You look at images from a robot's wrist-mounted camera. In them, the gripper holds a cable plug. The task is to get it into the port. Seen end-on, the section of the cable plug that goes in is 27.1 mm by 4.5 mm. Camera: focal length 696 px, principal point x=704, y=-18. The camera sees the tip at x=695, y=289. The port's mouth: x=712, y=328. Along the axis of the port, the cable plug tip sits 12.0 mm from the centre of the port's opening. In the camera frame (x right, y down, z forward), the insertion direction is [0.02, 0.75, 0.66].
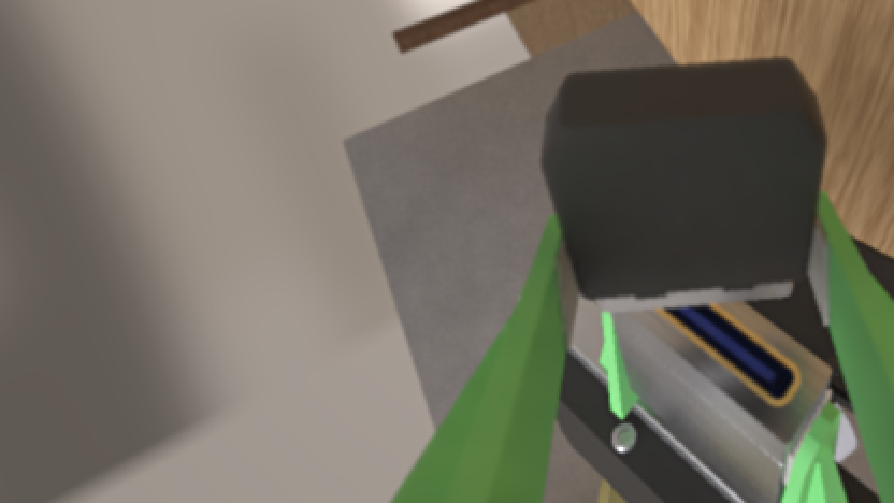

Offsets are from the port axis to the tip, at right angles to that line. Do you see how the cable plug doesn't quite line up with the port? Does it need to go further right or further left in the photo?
It needs to go further right.
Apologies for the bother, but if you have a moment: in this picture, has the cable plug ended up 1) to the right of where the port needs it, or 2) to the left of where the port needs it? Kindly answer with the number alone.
2
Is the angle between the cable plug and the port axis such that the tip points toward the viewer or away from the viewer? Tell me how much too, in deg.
0°
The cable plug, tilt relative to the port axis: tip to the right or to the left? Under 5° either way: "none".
none
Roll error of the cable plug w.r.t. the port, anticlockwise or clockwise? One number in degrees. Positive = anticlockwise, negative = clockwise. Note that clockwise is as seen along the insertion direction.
43
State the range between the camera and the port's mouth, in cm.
11.7 cm
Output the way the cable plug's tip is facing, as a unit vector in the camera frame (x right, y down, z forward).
[0.02, 0.75, 0.66]
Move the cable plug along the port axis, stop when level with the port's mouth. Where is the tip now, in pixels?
x=697, y=326
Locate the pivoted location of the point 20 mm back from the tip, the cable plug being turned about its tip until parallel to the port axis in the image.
x=689, y=212
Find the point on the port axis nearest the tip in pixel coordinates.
x=711, y=291
